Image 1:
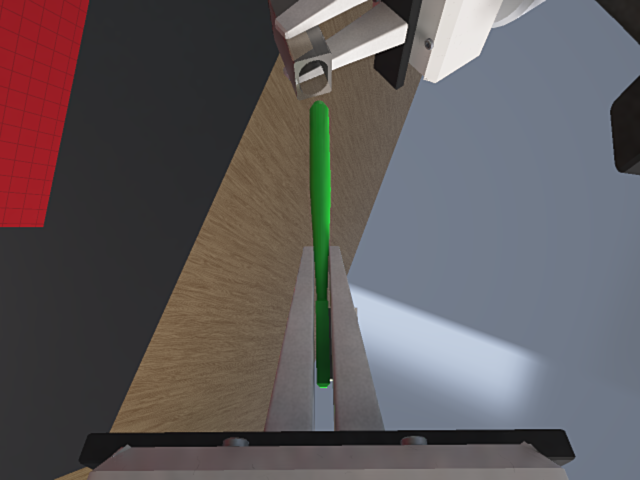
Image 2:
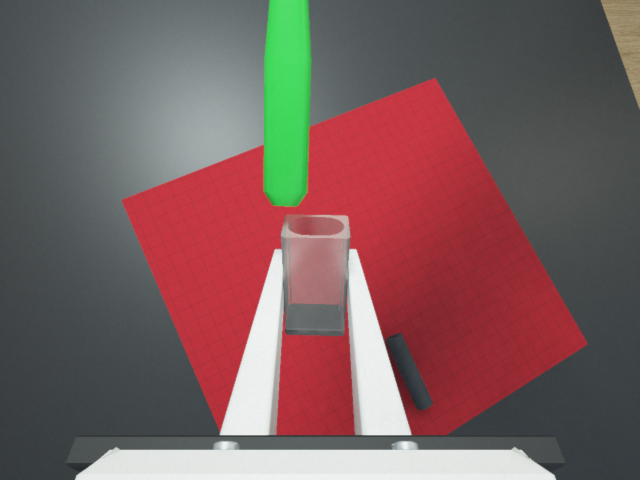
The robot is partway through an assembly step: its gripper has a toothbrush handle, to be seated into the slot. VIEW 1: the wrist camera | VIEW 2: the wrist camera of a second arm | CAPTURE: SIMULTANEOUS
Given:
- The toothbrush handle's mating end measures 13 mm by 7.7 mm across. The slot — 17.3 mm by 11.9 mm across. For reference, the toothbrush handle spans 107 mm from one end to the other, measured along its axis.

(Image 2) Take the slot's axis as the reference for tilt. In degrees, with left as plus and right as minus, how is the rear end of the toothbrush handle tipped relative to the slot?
-2°
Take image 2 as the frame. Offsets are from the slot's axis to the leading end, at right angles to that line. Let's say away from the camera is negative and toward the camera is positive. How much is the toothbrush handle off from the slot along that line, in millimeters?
-0.9 mm
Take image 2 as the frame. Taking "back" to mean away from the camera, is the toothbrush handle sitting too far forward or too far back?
too far back
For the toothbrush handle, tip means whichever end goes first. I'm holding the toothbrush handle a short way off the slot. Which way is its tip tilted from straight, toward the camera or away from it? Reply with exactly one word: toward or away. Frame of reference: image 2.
toward
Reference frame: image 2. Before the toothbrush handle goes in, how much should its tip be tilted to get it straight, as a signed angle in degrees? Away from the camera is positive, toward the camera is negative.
+17°
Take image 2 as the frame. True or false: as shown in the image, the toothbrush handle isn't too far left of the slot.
False
